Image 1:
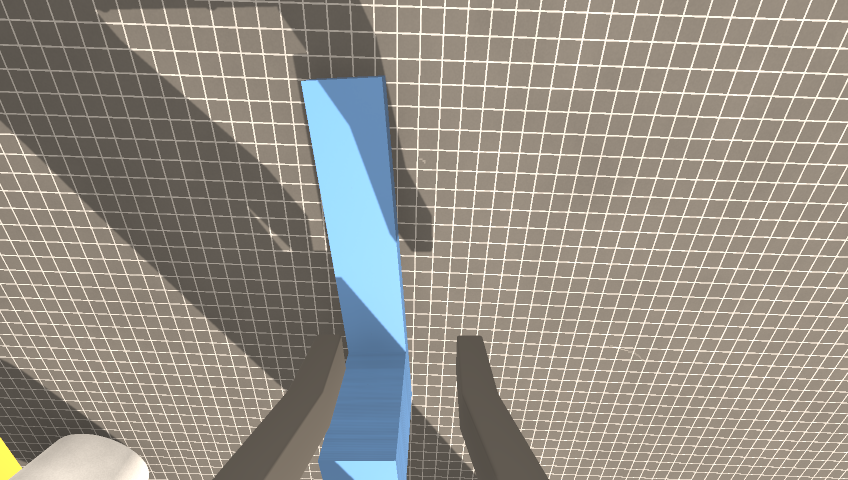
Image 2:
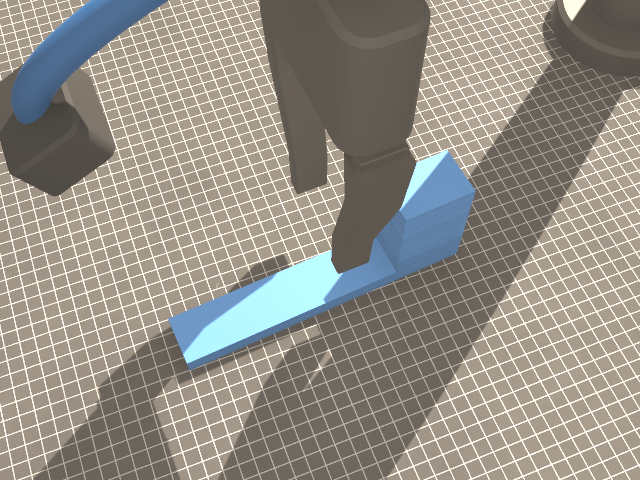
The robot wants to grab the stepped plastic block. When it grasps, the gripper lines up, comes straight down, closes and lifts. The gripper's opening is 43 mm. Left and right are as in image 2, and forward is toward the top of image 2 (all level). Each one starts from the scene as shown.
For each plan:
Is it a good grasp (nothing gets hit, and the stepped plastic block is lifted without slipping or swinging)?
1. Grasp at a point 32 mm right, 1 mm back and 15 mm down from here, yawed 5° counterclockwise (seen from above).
Yes.
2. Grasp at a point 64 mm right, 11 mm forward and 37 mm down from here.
Yes.
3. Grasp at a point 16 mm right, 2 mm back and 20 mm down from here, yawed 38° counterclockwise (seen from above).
No.
